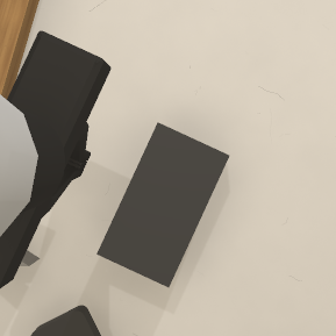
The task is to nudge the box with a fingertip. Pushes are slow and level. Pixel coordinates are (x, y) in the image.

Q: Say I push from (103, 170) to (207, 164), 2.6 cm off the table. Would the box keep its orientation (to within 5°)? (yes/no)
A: no
